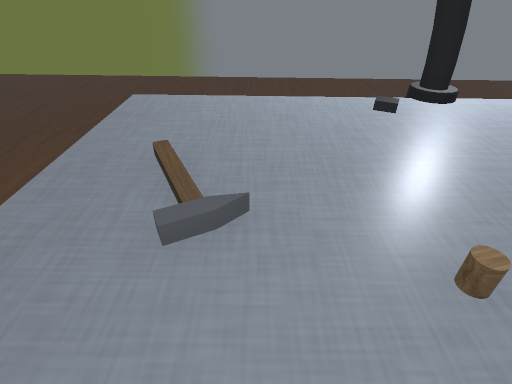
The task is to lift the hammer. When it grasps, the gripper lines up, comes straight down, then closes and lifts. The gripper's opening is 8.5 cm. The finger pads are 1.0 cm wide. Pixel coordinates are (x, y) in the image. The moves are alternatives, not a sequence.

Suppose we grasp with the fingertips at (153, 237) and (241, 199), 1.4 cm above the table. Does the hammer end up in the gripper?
No

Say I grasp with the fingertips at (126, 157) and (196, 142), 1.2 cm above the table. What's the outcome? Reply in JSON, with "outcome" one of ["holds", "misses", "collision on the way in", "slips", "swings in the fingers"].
{"outcome": "swings in the fingers"}

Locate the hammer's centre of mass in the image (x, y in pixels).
(194, 211)

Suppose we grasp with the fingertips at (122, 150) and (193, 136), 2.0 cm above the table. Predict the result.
The fingers miss it, and close on air.

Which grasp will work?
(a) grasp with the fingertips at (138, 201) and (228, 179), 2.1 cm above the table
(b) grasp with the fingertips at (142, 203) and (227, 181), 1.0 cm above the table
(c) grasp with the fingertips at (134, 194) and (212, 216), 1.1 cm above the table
(b)
